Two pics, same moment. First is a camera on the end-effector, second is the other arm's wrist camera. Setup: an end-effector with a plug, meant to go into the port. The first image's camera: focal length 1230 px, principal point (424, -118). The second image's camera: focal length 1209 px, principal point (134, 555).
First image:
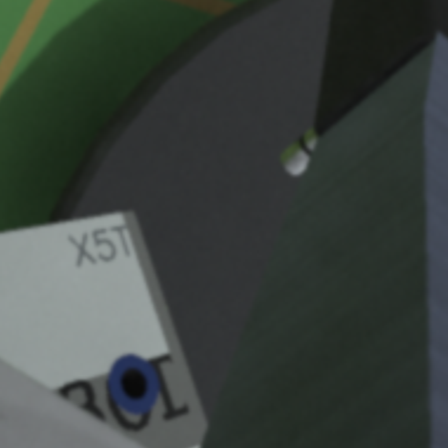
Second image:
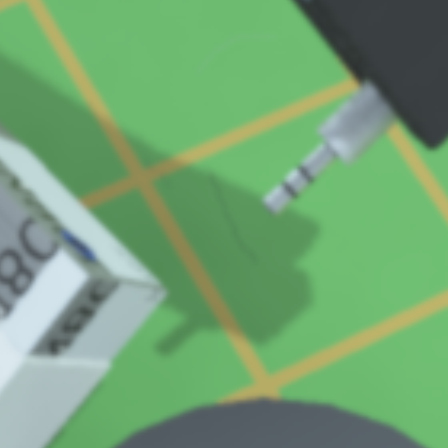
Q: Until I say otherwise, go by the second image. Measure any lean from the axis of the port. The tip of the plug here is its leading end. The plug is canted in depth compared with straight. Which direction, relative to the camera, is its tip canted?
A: Toward the camera
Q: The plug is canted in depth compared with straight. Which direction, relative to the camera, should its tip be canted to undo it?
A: Away from the camera
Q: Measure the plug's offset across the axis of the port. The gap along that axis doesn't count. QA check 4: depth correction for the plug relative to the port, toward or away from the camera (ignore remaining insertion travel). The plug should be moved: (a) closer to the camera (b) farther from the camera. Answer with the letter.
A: a
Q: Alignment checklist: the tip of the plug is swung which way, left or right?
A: left
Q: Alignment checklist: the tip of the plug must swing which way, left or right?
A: right
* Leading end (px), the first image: (288, 165)
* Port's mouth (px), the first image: (134, 383)
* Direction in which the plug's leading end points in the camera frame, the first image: [-0.69, 0.63, 0.34]
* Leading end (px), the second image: (268, 209)
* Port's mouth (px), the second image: (79, 245)
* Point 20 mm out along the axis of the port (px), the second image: (155, 146)
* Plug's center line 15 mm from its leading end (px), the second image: (337, 144)
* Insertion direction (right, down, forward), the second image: [-0.62, 0.68, 0.38]
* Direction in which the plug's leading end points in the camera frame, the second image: [-0.72, 0.63, 0.30]
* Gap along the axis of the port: 23.1 mm
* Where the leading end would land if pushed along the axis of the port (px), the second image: (180, 314)
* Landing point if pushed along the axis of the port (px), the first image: (181, 240)
